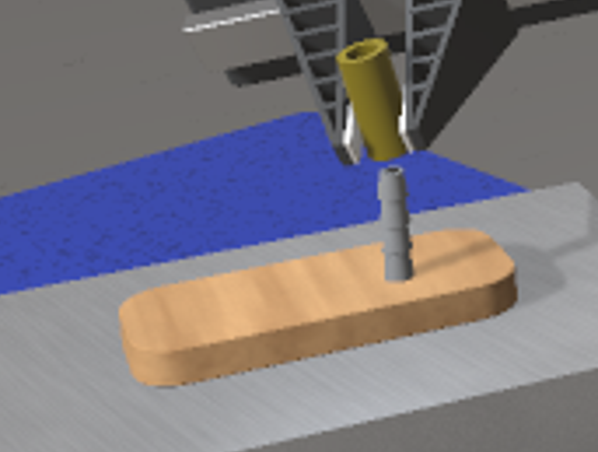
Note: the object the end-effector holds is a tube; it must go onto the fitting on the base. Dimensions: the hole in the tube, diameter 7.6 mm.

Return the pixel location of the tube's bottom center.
(392, 149)
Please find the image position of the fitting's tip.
(391, 170)
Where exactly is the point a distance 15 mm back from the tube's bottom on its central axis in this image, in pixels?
(374, 92)
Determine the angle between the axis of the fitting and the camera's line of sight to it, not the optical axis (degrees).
71
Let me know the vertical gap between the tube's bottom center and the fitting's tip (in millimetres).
5.3
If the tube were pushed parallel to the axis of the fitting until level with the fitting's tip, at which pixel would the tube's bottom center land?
(394, 170)
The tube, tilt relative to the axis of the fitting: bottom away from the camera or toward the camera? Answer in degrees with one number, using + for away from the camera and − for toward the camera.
6
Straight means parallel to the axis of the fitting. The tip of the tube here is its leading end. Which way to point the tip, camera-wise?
Toward the camera.
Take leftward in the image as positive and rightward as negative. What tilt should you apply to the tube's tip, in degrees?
12°
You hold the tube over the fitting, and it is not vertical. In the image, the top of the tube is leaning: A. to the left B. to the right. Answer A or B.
A
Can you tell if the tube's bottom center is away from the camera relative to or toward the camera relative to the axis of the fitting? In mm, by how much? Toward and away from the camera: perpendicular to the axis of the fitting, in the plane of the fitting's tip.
Hard to tell from this view: probably between 8.0 mm toward and 3.0 mm away. A closer look or another angle would help.
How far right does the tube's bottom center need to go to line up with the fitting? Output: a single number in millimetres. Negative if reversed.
-0.8
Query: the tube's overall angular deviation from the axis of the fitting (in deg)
14
